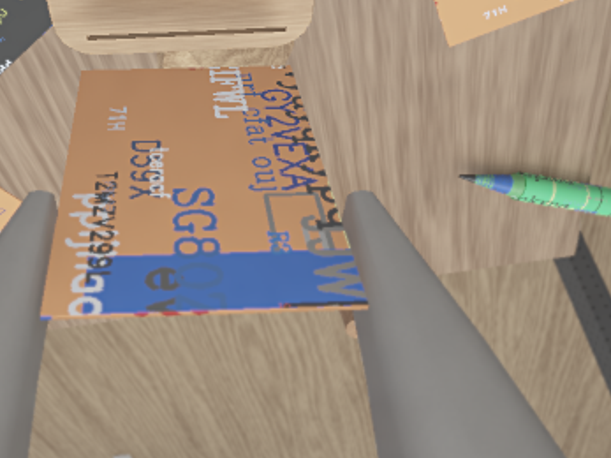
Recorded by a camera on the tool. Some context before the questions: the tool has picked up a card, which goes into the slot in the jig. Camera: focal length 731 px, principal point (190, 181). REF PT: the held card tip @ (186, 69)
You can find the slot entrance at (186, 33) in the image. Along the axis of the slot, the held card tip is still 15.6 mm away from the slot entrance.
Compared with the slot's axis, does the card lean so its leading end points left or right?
left
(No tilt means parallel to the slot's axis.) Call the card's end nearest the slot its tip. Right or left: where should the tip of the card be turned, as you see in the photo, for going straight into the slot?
right
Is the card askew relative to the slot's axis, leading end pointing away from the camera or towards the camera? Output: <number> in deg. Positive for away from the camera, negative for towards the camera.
11
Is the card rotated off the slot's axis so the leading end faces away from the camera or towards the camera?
away
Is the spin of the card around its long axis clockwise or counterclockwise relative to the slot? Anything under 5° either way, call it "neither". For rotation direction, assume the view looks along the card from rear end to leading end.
neither
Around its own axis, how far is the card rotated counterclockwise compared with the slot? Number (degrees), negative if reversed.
-3
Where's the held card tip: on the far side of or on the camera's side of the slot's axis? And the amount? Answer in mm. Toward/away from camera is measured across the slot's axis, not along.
0.0 mm
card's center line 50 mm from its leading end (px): (195, 183)
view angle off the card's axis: 28°
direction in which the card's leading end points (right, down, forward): [-0.04, -0.59, 0.81]
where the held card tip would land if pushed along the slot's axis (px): (186, 33)
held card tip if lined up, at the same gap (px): (185, 69)
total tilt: 11°
